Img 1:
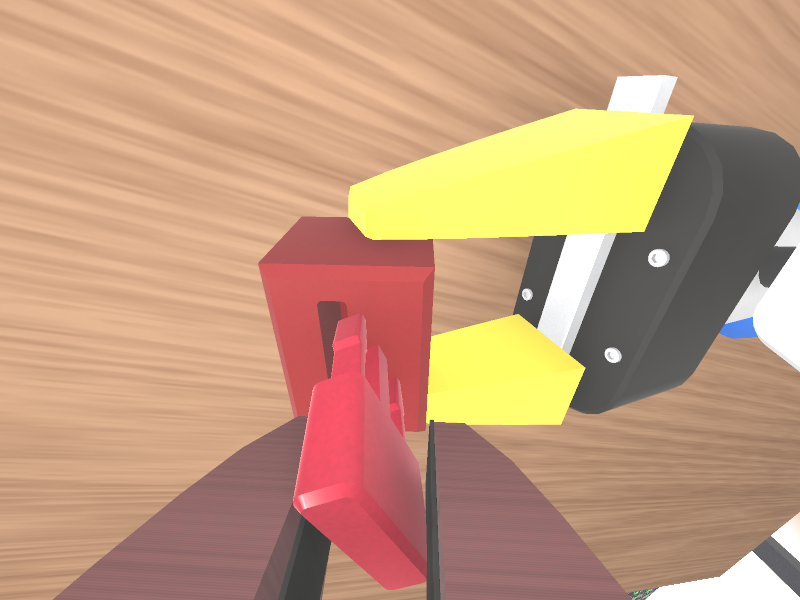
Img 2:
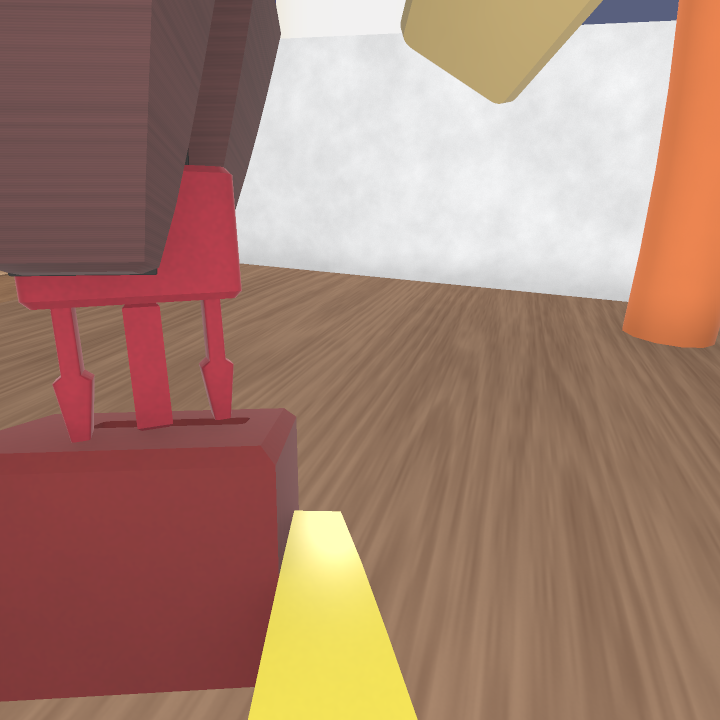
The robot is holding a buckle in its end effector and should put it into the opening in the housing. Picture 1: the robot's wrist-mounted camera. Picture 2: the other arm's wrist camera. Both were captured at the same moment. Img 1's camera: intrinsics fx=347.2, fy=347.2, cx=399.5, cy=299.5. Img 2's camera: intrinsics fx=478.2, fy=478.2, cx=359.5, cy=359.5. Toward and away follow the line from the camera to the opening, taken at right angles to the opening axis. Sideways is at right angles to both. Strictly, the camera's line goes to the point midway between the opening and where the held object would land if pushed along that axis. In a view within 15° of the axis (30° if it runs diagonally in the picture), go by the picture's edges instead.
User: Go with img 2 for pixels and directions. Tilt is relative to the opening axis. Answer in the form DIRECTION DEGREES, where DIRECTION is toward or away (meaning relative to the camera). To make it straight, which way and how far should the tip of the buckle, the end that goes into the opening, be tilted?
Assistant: toward 6.5
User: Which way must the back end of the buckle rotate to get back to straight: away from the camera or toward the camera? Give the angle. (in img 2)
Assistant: Away from the camera, 6.5°
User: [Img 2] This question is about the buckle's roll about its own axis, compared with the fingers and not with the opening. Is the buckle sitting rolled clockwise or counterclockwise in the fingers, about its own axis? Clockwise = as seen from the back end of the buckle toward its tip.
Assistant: Counterclockwise
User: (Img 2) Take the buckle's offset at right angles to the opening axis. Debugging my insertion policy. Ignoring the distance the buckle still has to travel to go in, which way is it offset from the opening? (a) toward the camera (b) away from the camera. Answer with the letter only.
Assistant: a
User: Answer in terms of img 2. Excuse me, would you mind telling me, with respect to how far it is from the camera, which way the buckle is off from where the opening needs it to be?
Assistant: Too near the camera
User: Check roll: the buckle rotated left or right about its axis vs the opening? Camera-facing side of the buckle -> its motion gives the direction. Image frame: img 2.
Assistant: Right
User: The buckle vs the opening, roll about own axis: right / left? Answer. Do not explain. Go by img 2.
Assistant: Right
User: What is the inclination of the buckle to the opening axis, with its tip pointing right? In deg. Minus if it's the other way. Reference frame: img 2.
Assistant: 3.8
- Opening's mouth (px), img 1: (337, 349)
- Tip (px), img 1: (371, 354)
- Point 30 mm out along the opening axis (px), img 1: (292, 489)
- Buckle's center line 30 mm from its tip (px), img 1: (372, 502)
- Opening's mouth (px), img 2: (172, 422)
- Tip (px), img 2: (155, 424)
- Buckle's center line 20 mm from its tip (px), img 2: (138, 286)
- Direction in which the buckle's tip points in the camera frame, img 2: [0.04, 0.98, 0.19]
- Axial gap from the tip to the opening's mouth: 1.1 mm
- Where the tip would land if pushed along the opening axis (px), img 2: (155, 432)
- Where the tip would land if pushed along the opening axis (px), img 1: (371, 350)
